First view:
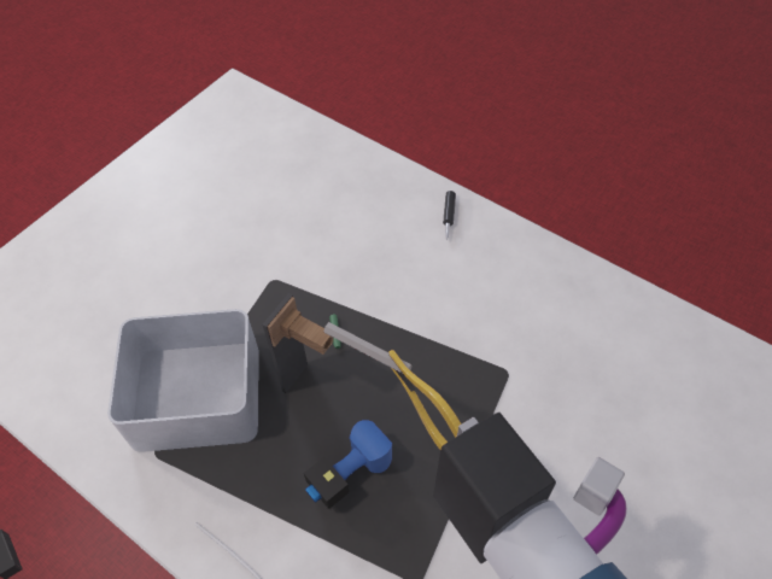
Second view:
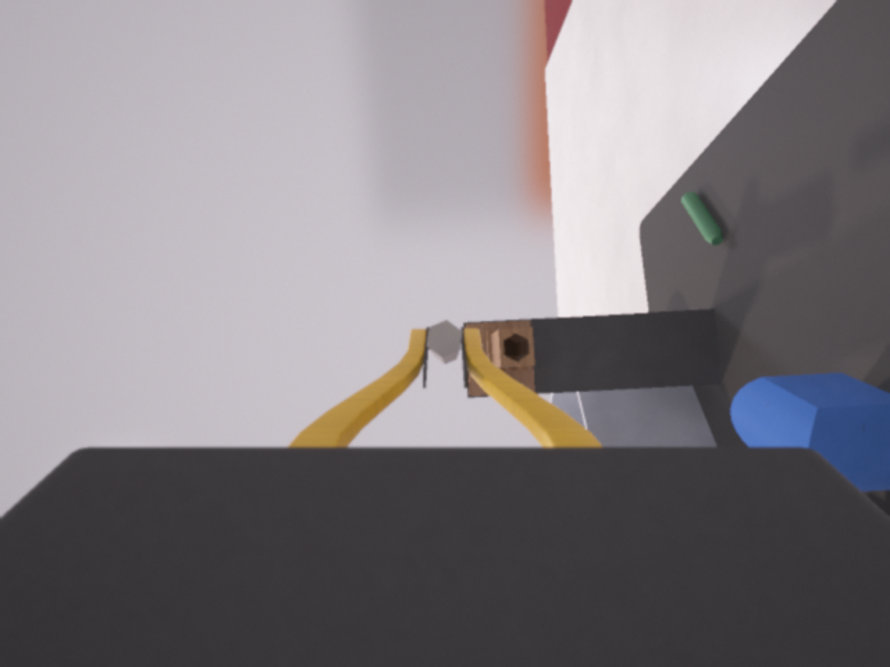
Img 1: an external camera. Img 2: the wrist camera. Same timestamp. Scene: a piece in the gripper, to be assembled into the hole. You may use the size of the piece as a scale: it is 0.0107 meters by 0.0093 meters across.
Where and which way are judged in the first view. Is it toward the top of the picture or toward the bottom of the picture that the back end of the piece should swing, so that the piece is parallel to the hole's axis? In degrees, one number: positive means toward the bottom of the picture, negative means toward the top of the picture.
1
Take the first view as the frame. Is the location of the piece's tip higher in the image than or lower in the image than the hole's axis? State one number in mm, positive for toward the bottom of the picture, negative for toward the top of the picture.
-12
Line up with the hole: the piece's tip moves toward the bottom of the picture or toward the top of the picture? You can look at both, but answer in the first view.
Down
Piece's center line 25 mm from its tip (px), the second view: [446, 348]
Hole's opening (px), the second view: [516, 347]
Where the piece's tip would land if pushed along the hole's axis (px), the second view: [446, 352]
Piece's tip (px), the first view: [327, 327]
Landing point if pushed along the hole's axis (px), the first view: [324, 326]
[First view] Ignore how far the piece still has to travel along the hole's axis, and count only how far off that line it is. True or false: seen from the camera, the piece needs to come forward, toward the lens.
False
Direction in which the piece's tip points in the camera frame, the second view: [0.01, 0.08, 1.00]
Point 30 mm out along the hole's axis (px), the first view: [356, 359]
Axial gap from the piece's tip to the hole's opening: 2 mm
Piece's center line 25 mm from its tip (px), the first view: [351, 340]
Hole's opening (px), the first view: [328, 343]
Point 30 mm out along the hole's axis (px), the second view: [526, 344]
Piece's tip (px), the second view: [446, 351]
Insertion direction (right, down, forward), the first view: [-0.85, -0.43, 0.31]
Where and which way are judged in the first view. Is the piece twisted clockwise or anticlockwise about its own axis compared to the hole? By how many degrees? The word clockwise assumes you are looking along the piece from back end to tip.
Clockwise, 10°
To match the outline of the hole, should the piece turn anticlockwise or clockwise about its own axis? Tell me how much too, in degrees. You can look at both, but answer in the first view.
Anticlockwise, 10°
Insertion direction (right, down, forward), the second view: [0.00, 0.07, 1.00]
